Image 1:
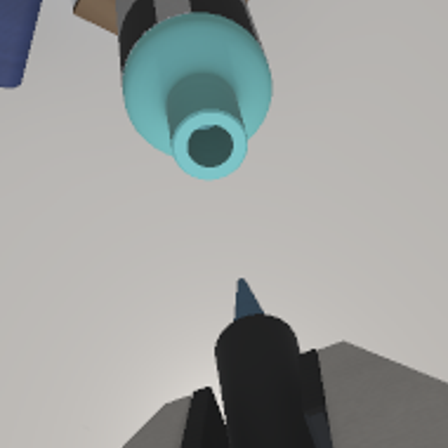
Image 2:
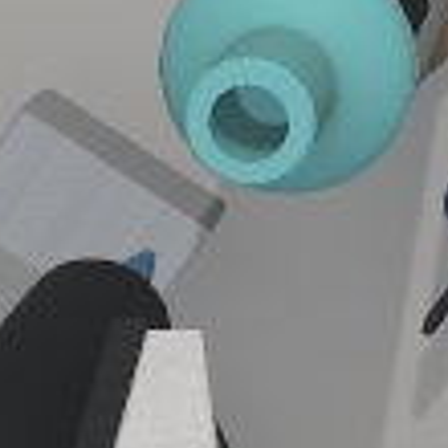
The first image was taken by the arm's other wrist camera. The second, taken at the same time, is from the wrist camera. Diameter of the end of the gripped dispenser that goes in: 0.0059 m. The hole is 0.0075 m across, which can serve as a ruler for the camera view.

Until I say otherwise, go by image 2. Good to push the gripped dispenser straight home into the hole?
Yes. It's lined up and straight, so slide it straight in.
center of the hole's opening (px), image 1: (210, 146)
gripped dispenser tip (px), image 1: (241, 282)
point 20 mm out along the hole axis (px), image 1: (222, 201)
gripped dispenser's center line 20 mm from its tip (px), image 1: (259, 364)
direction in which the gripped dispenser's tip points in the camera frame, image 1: [-0.12, -0.51, 0.85]
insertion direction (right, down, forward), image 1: [-0.12, -0.51, 0.85]
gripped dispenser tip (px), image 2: (148, 256)
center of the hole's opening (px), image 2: (248, 123)
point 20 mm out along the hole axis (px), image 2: (210, 177)
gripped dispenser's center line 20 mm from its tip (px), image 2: (83, 347)
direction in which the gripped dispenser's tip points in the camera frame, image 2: [0.00, -0.22, 0.98]
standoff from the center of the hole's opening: 44.1 mm
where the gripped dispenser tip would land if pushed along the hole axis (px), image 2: (246, 122)
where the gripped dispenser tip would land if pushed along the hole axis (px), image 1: (211, 146)
